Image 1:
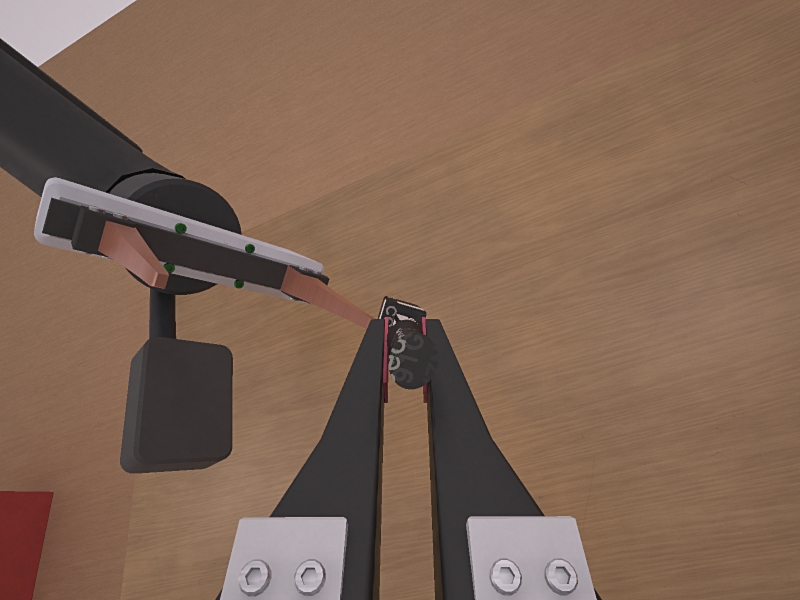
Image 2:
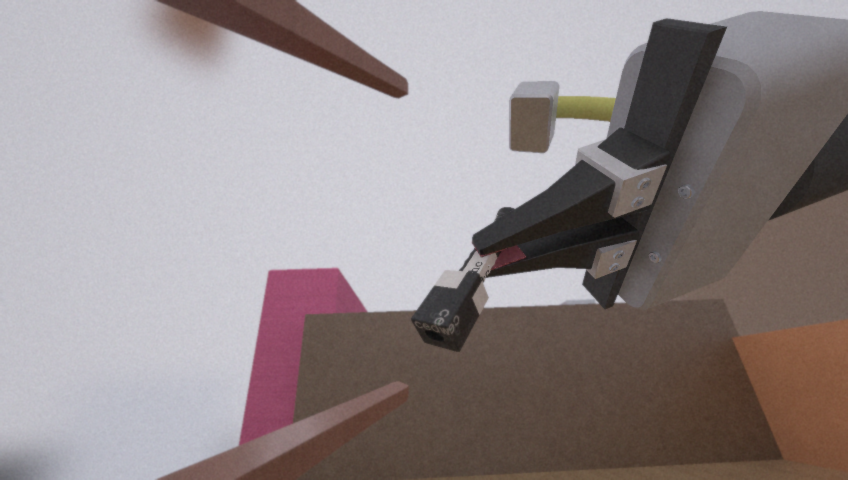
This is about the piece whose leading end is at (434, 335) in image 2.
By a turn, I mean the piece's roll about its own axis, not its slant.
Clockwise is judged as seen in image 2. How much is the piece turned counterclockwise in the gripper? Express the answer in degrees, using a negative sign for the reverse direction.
17

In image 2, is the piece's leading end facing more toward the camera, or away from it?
toward

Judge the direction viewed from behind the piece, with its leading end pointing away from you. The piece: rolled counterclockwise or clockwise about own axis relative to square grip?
clockwise

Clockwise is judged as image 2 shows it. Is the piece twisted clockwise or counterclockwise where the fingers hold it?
counterclockwise
